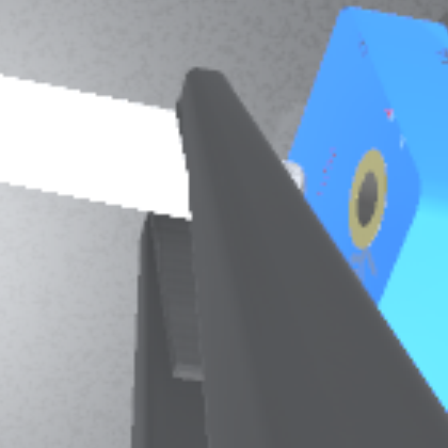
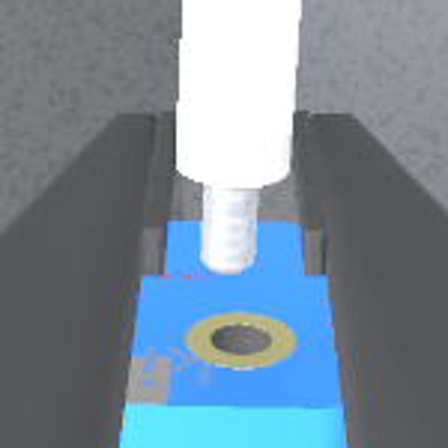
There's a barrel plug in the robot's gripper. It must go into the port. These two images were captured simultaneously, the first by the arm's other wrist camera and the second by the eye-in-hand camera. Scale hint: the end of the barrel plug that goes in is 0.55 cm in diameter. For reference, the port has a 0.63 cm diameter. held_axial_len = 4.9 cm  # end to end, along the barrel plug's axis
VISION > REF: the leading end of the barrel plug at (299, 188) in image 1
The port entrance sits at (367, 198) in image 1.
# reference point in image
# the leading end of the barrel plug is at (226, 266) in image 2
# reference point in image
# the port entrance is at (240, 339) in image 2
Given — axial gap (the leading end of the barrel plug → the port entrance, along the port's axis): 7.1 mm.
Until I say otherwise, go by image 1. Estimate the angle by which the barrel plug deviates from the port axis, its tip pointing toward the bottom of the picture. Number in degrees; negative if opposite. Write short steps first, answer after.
Tip at (299, 188)
30 mm back along its center line: (45, 137)
If it were straight, that would be at (43, 143)
The difference has a component of 6.5 px toward the top of the picture
At about 8.99 px/mm, that's 6.5 / 8.99 = 0.7 mm
Its tail end leans asin(0.7 / 30) = 1° that way, so its tip points toward the bottom of the picture
=> 1
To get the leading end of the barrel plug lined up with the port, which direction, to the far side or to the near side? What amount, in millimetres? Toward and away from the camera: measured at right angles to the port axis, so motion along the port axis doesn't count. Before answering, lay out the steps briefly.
Image 1: tip at (299, 188), port at (367, 198)
Image 2: tip at (226, 266), port at (240, 339)
Let g be the gap along the axis, d the offset away from image 1's camera, and s the offset downward in image 1
s ≈ 0.2 mm
In image 1 it looks 7.5 mm out along the axis: 0.94 g + 0.34 d = 7.5
In image 2 it looks -1.6 mm across the axis (right is positive): -0.57 d - 0.82 s = -1.6
Solving: g = 7.1 mm, d = 2.5 mm
=> near side, 2.5 mm
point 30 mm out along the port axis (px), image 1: (108, 153)
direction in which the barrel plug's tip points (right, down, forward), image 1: [0.97, 0.21, 0.11]
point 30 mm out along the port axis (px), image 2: (248, 57)
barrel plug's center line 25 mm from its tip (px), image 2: (240, 31)
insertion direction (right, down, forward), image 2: [-0.02, 0.98, 0.21]
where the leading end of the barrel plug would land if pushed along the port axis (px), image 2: (225, 329)
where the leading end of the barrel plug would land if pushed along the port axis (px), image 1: (359, 199)
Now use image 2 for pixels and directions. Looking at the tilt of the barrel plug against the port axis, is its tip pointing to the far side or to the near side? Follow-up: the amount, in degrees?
0 degrees
